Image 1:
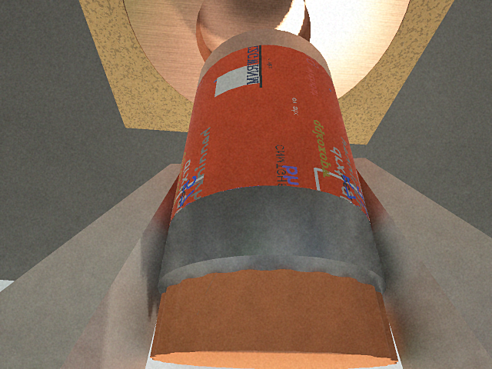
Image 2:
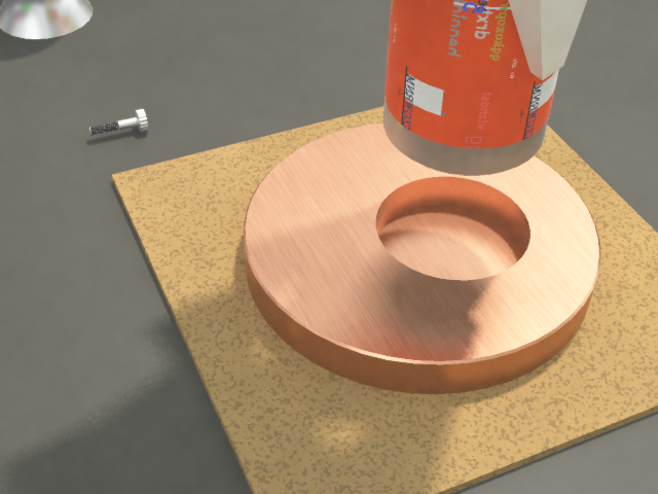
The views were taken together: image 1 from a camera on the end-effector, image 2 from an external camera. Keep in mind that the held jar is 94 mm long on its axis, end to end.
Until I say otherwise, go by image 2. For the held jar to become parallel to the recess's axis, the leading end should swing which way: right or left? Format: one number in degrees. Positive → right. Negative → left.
0
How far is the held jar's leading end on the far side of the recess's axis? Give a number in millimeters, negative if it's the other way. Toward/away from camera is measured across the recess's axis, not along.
5
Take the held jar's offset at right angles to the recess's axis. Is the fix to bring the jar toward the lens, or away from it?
Toward the lens, 5 mm.
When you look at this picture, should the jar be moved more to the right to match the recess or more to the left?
right
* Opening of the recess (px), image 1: [253, 39]
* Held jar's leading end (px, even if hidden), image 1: [263, 93]
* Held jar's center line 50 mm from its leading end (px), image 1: [266, 193]
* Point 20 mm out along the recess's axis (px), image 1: [252, 62]
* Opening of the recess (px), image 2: [452, 225]
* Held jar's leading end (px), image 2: [462, 129]
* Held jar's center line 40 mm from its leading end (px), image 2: [477, 23]
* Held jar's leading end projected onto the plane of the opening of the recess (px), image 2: [450, 215]
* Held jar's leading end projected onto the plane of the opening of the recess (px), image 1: [262, 44]
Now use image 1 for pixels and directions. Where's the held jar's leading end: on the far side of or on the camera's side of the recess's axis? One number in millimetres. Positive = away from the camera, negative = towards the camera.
3
